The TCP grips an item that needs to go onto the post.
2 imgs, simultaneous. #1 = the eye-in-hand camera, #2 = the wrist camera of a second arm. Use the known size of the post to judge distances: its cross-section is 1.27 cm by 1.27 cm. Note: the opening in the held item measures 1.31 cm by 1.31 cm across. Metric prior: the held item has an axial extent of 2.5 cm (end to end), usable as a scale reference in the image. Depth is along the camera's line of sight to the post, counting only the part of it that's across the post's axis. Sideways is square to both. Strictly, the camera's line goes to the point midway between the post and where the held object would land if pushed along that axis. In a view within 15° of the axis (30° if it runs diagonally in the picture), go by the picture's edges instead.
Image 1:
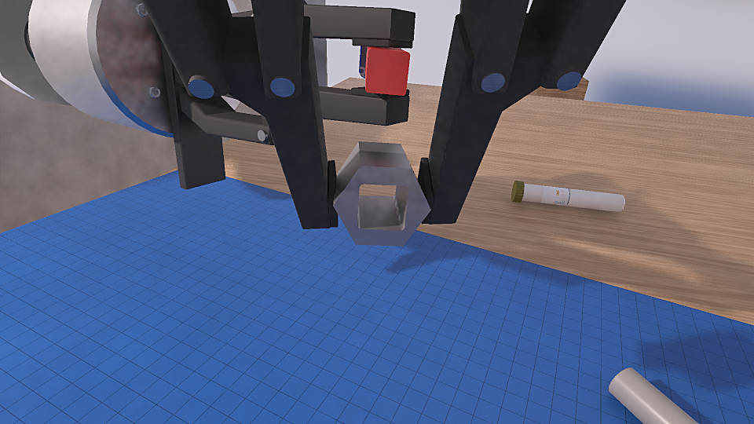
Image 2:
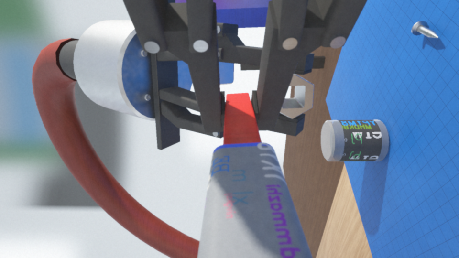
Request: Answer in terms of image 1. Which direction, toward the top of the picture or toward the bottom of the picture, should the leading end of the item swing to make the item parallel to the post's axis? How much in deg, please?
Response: 0.7 degrees down
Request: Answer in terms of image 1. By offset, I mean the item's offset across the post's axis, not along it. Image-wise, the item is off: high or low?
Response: Low
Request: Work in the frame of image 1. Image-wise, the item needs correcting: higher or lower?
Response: Higher
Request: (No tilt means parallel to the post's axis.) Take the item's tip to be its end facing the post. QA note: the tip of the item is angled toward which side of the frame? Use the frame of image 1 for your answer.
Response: Left
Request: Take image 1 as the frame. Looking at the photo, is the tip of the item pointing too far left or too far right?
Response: It's pointing too far left.
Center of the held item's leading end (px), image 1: (377, 177)
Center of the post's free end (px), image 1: (387, 72)
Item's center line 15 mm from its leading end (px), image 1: (380, 194)
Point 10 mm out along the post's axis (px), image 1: (389, 75)
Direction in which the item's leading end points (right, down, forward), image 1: [-0.06, -0.41, 0.91]
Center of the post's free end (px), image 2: (238, 104)
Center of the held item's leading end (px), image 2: (293, 97)
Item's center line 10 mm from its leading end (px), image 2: (289, 93)
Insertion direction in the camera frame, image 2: [0.00, 0.38, -0.92]
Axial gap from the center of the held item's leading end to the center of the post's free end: 4.9 mm
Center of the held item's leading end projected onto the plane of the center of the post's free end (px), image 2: (295, 99)
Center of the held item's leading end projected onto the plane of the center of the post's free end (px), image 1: (376, 172)
